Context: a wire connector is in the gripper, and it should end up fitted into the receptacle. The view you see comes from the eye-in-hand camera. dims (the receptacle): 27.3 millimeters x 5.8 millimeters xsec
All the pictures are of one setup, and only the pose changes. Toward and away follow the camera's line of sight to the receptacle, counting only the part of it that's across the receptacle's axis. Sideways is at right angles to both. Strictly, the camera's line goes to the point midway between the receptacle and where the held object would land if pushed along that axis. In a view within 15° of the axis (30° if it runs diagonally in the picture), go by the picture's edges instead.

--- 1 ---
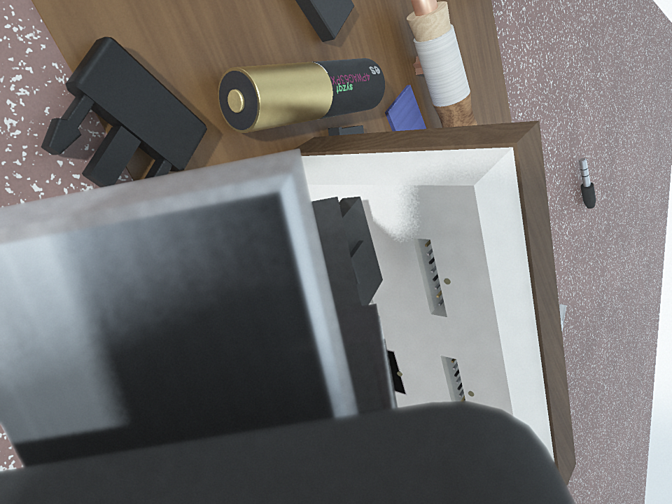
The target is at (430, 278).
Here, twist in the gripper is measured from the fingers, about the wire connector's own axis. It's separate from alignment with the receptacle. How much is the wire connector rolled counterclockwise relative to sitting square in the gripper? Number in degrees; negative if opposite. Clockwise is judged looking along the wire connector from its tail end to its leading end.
2
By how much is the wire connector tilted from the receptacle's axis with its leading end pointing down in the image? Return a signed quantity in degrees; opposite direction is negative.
-9
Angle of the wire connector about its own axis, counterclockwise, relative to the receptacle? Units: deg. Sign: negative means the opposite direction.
0
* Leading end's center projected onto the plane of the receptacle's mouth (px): (384, 221)
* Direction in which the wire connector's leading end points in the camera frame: [0.38, -0.50, 0.78]
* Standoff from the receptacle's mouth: 11 mm

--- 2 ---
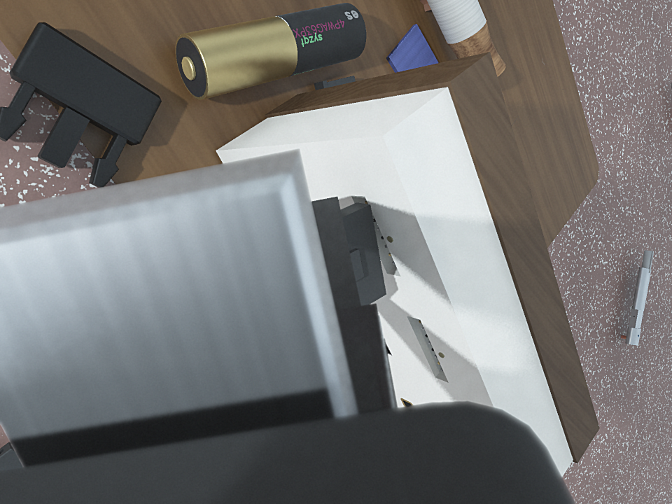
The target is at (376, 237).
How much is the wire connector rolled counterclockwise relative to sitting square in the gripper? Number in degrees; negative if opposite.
0
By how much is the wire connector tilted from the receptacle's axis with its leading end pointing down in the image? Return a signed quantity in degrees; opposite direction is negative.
11
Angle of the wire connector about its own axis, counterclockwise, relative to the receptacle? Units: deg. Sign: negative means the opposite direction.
-4
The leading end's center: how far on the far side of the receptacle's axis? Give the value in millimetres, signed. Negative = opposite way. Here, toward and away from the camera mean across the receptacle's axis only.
-1
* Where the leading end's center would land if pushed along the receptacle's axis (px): (381, 240)
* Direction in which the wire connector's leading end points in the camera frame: [0.75, -0.38, 0.54]
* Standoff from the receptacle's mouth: 4 mm

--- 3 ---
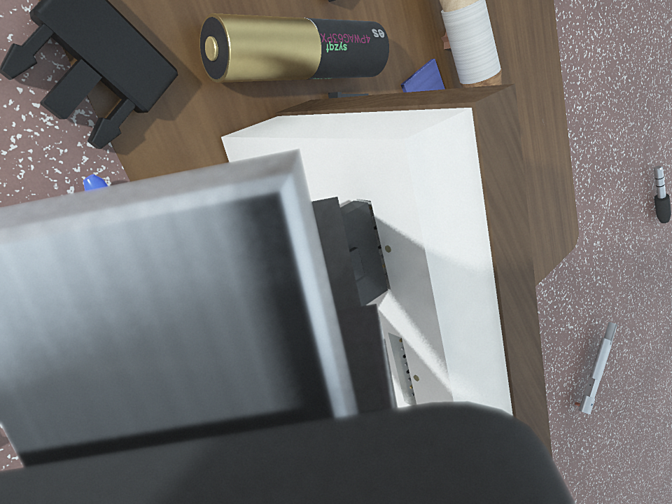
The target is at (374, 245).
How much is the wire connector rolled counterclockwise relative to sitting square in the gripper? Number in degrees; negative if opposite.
0
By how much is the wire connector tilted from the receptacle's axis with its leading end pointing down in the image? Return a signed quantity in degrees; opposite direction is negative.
0
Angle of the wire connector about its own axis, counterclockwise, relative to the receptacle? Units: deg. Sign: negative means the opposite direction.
0
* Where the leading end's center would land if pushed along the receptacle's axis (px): (373, 244)
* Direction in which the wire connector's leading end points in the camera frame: [0.74, -0.43, 0.53]
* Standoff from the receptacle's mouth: 1 mm

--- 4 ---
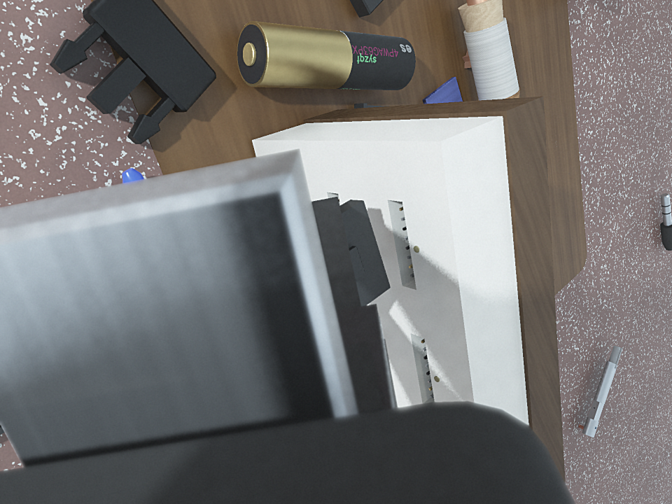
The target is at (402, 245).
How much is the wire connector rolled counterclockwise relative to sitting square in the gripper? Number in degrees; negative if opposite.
3
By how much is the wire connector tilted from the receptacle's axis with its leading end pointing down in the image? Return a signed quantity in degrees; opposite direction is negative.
-5
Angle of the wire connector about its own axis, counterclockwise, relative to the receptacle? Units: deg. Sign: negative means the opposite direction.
3
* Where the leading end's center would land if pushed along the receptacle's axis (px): (396, 231)
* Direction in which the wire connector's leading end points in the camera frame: [0.73, -0.47, 0.50]
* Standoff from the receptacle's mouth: 10 mm

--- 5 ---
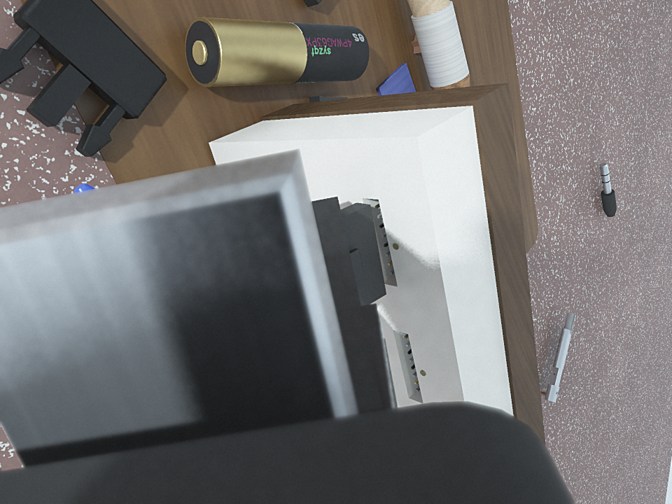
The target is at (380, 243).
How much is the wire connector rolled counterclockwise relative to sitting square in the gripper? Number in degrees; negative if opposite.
0
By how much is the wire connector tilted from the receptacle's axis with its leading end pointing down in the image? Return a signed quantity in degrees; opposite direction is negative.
7
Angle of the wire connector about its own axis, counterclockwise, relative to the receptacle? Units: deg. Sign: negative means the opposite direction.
0
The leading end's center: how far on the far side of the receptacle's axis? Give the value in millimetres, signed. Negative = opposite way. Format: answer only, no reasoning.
0
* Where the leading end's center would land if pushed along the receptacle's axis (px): (380, 243)
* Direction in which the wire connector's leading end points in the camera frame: [0.75, -0.38, 0.54]
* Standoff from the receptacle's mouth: 3 mm

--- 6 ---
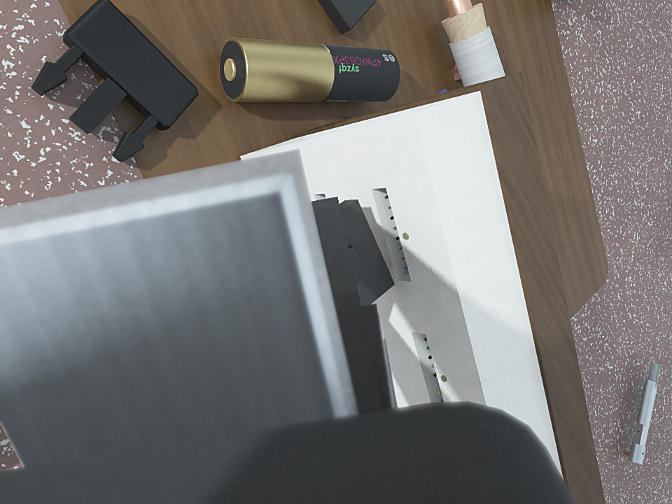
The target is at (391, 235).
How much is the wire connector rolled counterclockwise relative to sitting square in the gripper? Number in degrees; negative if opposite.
8
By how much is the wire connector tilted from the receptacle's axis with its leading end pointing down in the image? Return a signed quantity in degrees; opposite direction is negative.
-8
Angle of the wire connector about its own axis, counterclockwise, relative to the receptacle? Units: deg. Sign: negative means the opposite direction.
0
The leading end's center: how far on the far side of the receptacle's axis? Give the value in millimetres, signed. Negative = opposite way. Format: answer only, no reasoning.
4
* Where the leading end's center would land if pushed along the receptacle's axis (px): (382, 236)
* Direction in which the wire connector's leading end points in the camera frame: [0.71, -0.52, 0.48]
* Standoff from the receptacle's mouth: 5 mm

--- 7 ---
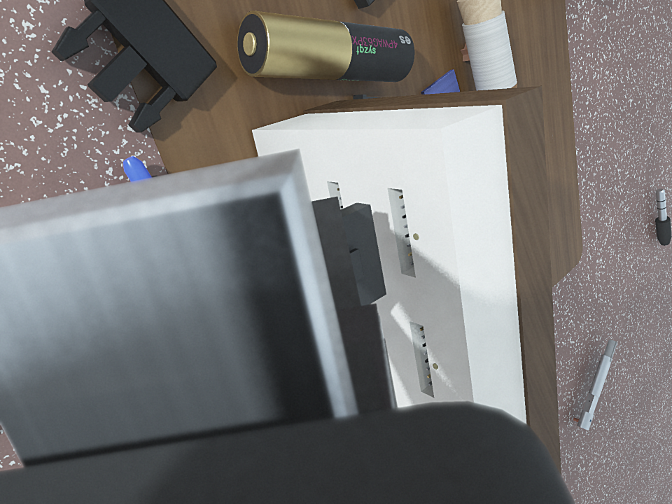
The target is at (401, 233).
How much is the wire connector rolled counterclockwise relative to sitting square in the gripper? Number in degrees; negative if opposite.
0
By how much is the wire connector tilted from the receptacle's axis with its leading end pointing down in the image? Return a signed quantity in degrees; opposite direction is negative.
0
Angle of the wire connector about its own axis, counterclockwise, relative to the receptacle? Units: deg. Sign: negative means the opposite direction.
0
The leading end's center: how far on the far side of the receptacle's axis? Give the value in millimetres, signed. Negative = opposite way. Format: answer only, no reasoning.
0
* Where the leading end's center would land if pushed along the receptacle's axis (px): (401, 233)
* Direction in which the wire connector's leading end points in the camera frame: [0.75, -0.38, 0.54]
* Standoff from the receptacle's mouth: 12 mm

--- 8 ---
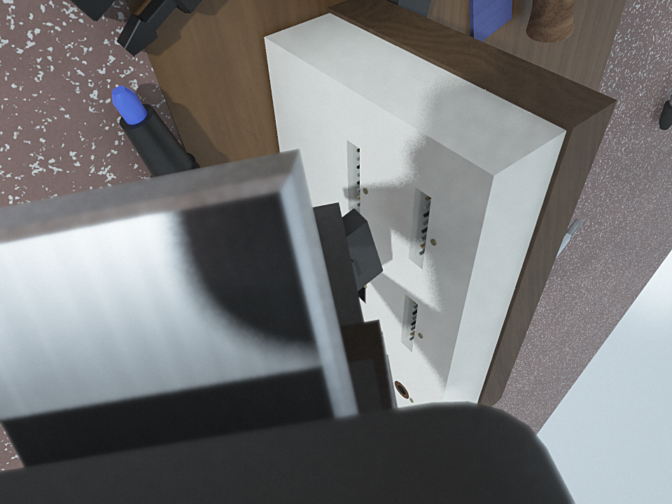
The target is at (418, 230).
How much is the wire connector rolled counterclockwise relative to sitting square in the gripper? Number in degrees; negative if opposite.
-32
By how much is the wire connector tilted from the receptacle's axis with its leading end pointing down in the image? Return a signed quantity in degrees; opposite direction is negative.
-6
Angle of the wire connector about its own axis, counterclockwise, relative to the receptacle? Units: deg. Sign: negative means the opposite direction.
-4
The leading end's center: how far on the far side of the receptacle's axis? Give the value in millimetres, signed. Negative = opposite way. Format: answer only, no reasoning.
3
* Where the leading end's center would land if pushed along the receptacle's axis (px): (405, 219)
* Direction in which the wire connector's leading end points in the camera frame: [0.78, -0.61, 0.14]
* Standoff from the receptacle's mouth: 13 mm
